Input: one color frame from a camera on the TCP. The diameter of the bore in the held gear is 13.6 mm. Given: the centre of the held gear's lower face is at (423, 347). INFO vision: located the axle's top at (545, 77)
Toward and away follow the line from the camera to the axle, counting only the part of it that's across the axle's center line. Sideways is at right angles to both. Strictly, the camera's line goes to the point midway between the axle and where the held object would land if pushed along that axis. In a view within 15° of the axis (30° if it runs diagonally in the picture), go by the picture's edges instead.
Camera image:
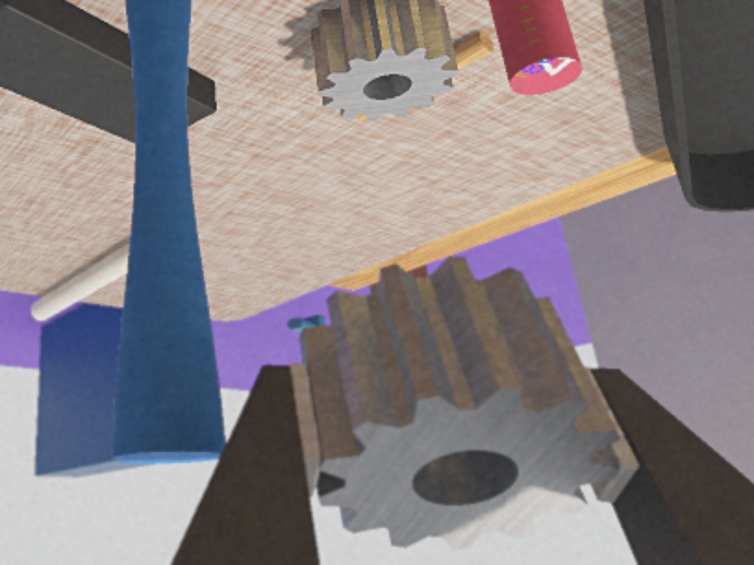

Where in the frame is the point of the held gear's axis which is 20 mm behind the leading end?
(460, 464)

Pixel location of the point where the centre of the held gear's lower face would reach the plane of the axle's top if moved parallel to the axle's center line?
(378, 78)

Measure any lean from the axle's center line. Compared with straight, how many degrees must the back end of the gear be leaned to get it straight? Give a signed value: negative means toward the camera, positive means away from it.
+25°

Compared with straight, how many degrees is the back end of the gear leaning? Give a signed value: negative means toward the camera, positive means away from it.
-25°

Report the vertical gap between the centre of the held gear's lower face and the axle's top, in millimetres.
48.8 mm

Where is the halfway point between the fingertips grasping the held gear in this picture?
(431, 381)

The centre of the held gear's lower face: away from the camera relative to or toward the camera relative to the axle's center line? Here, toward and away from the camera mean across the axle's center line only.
toward

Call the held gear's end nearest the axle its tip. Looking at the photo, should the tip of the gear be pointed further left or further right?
It should be pointed further right.
